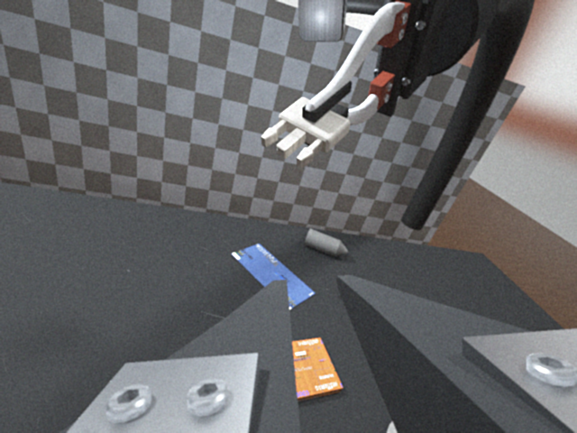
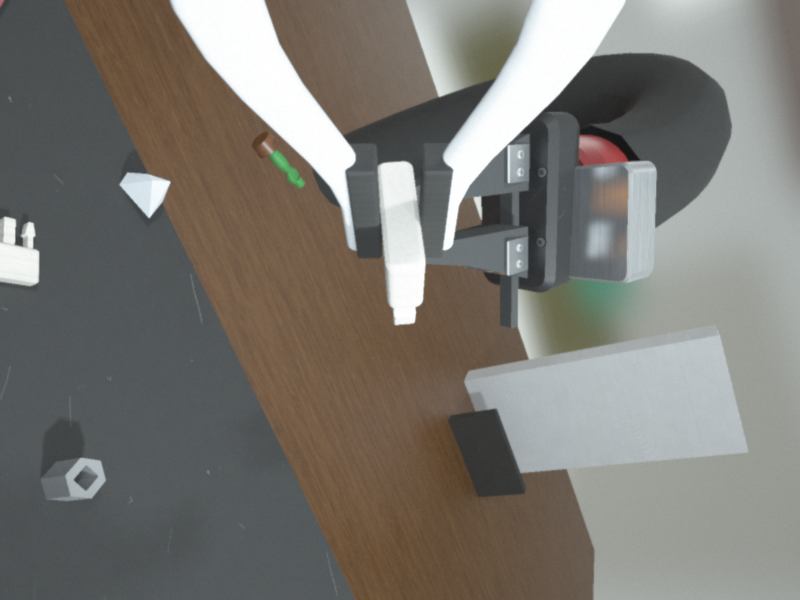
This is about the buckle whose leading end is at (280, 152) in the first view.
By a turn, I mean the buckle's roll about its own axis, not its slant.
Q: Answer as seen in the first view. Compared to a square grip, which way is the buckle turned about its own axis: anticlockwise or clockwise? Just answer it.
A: Clockwise
